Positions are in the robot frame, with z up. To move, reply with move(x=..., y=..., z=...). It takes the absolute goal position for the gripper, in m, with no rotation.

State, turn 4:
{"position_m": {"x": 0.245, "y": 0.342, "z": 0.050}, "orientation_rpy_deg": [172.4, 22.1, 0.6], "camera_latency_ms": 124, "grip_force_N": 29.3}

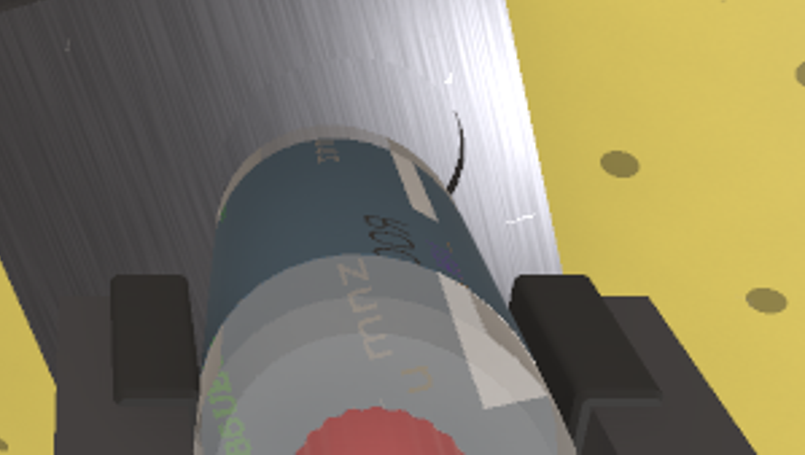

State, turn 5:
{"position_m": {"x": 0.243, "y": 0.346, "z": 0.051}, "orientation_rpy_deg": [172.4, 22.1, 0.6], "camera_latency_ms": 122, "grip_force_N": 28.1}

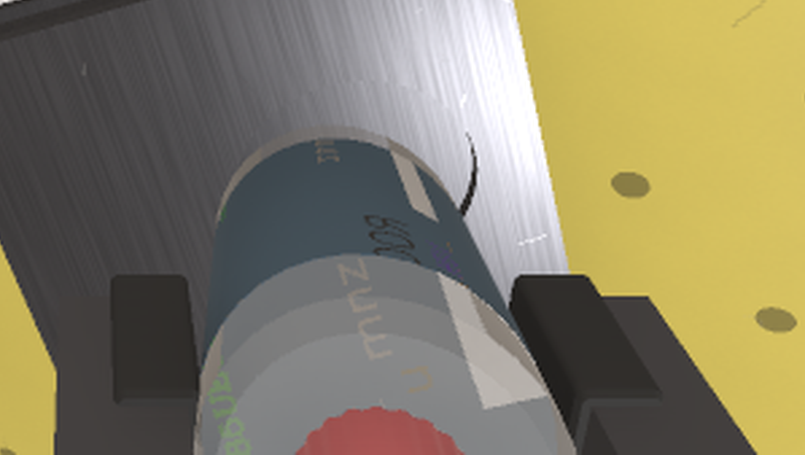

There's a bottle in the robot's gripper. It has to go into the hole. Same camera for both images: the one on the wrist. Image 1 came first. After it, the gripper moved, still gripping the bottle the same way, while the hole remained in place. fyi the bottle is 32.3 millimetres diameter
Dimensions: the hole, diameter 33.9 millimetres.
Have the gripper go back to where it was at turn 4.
move(x=0.245, y=0.342, z=0.050)
